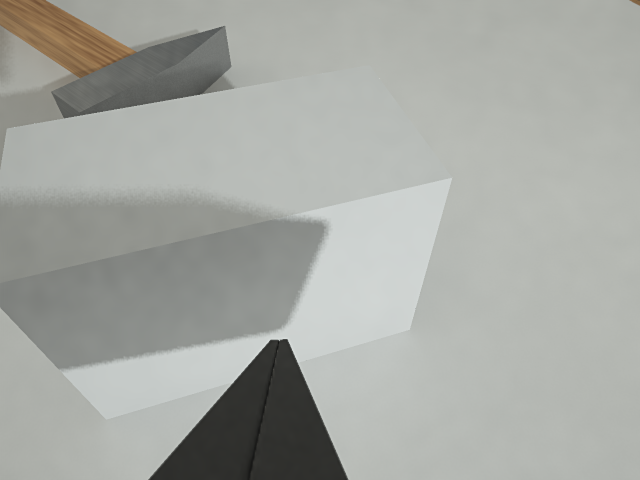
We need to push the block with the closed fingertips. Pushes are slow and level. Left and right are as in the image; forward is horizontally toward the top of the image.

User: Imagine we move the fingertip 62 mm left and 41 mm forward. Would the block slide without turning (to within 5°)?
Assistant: No.

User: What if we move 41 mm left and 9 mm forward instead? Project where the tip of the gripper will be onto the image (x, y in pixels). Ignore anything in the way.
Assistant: [134, 324]
